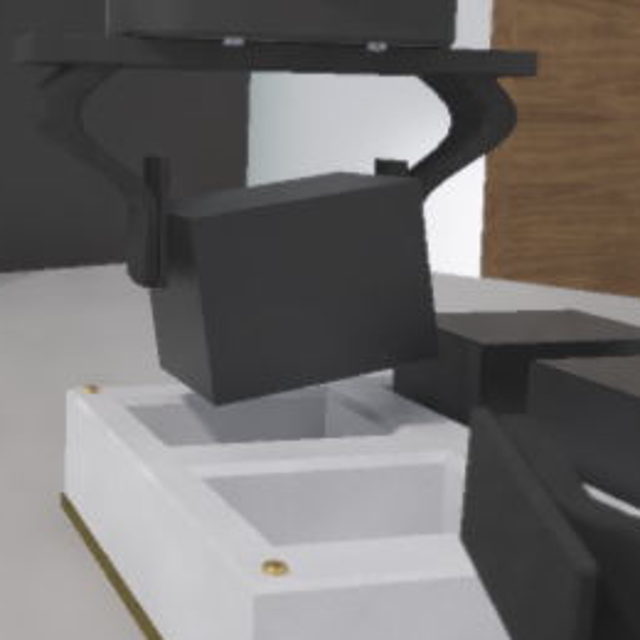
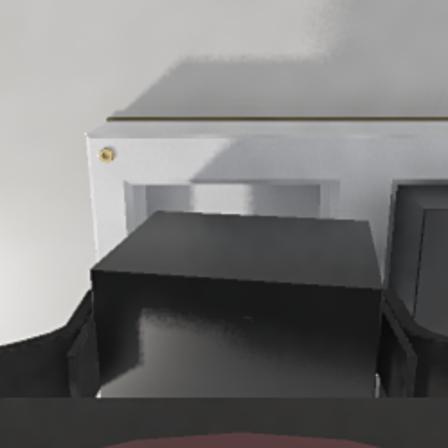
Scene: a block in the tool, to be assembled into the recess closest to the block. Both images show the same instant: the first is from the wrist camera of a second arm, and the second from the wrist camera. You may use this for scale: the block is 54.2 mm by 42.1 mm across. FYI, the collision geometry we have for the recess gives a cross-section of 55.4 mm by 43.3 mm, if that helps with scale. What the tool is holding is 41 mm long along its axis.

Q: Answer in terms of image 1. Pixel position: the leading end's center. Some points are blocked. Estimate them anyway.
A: (293, 364)

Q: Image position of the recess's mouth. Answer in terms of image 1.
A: (257, 414)

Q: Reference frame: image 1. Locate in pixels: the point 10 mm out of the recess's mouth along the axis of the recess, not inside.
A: (258, 373)

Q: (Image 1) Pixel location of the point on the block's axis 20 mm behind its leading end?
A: (283, 282)

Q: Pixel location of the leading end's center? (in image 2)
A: (258, 290)

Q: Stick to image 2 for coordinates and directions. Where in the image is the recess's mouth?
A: (232, 259)

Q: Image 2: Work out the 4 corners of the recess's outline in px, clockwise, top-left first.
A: (130, 186), (332, 186), (325, 327), (139, 327)

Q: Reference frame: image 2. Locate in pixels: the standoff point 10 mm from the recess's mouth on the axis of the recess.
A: (231, 273)

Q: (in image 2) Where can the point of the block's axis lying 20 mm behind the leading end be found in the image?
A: (247, 327)

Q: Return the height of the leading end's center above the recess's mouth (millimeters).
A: 12.7

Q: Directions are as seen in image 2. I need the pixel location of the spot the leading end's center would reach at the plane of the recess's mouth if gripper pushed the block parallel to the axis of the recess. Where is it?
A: (257, 272)

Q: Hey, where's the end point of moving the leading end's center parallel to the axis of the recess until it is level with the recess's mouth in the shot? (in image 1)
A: (291, 416)

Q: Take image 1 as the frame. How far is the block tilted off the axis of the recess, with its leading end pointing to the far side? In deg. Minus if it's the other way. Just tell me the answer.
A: 3.2

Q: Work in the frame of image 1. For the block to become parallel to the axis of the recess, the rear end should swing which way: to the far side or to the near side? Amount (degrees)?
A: 3.2° to the far side

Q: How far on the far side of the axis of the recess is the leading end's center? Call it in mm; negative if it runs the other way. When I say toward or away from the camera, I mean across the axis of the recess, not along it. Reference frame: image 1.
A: -0.7
